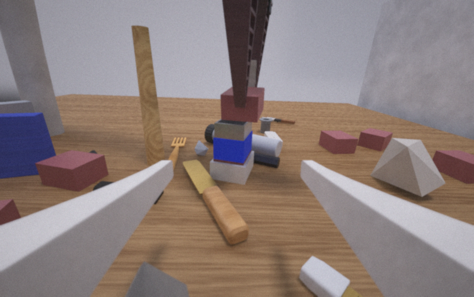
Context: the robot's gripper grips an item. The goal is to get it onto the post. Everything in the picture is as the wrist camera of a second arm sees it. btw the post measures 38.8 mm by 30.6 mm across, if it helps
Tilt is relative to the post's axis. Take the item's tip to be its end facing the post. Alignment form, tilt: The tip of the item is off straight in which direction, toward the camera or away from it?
The tip is off straight by 6.1° away from the camera.
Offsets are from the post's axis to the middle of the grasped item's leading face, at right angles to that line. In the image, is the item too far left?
No
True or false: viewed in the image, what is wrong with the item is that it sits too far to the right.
True
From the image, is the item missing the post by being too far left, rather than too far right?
No
